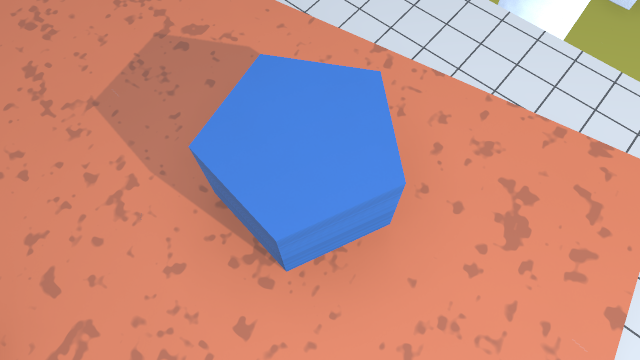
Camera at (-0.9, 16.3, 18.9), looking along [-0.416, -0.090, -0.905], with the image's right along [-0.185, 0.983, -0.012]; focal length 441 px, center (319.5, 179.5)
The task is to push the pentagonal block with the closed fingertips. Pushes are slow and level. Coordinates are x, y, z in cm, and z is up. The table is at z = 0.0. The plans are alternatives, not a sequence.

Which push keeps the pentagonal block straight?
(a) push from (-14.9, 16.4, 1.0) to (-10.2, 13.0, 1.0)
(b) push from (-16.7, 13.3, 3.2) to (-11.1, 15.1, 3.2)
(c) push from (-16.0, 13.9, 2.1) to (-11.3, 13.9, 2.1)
(c)

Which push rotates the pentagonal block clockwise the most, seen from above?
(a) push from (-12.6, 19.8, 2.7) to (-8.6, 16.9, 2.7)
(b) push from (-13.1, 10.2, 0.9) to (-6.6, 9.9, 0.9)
(a)
